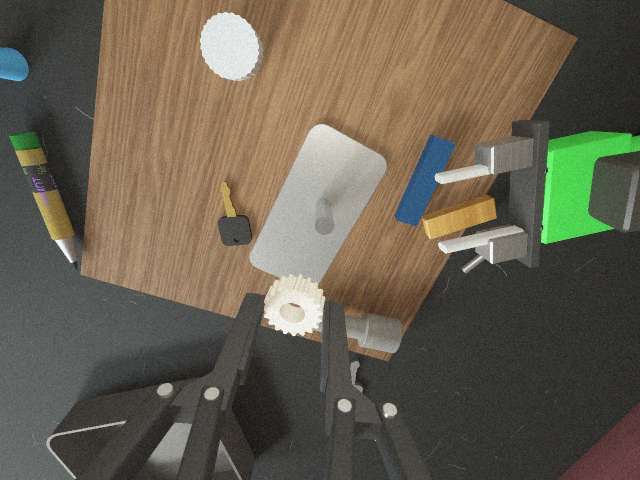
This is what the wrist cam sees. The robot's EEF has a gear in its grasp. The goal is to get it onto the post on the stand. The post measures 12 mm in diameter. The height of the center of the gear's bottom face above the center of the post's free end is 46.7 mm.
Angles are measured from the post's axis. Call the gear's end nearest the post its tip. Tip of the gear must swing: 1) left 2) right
1
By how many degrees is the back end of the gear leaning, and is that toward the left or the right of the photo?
8°, toward the left.
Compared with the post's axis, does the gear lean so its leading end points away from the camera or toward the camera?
Toward
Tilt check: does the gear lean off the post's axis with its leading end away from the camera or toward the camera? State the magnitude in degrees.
Toward, 5°
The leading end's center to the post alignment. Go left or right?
Right
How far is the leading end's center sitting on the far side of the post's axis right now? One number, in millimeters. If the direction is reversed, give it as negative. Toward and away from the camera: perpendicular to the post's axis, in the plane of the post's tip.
21.6
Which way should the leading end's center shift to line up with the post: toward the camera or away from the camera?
Toward
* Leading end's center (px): (297, 297)
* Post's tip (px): (324, 225)
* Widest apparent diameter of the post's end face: 20 px
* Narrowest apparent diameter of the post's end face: 18 px
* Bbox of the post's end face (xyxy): [314, 216, 334, 234]
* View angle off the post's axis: 21°
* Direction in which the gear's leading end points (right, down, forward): [0.13, -0.48, 0.87]
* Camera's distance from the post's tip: 20.2 cm
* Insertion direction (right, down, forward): [-0.02, -0.41, 0.91]
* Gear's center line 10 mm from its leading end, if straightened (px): (295, 309)
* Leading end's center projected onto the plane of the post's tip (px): (300, 256)
